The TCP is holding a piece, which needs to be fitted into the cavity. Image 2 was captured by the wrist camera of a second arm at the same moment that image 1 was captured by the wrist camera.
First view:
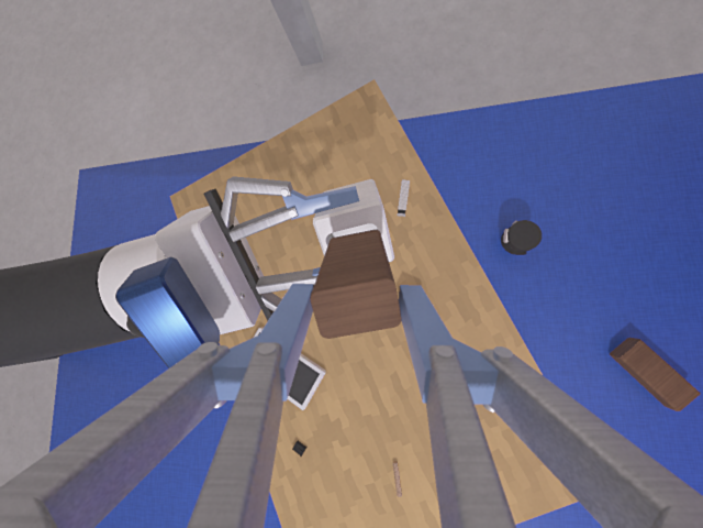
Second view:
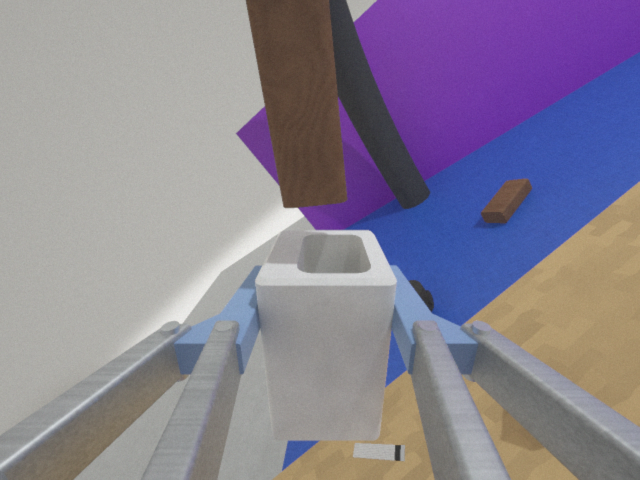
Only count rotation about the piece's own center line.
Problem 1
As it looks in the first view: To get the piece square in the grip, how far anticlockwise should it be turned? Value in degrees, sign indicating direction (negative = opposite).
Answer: -12
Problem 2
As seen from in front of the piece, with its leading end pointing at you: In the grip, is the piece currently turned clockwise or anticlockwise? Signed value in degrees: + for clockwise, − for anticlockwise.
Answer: 12
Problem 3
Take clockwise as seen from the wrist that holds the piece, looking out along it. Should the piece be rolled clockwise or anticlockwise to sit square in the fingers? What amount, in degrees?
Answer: Clockwise, 12°
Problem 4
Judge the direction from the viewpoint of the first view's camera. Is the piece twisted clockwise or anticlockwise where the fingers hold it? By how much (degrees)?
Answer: Anticlockwise, 12°
